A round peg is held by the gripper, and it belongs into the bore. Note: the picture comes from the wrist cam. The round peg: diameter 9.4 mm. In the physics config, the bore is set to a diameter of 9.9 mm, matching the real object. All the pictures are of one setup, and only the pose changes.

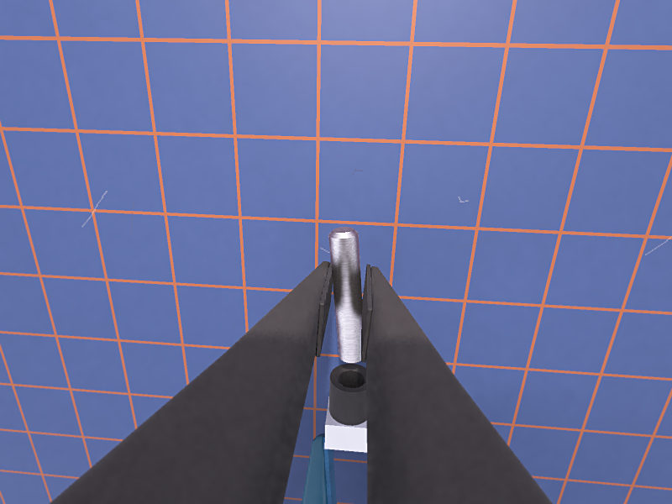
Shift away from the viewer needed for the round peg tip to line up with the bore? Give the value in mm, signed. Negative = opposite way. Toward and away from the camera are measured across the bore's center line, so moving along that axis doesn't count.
1.6
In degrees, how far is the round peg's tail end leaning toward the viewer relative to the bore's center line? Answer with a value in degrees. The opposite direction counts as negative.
0.6
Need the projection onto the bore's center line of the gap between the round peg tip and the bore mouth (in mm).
9.5 mm

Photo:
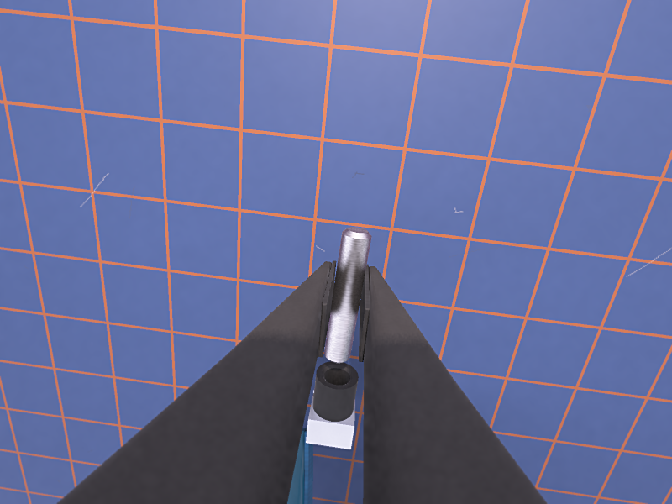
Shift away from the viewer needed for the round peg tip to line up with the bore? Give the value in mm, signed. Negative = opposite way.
4.5
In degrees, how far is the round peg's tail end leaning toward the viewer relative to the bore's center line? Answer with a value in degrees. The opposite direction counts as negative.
0.0
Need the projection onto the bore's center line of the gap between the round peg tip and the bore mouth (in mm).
10.7 mm
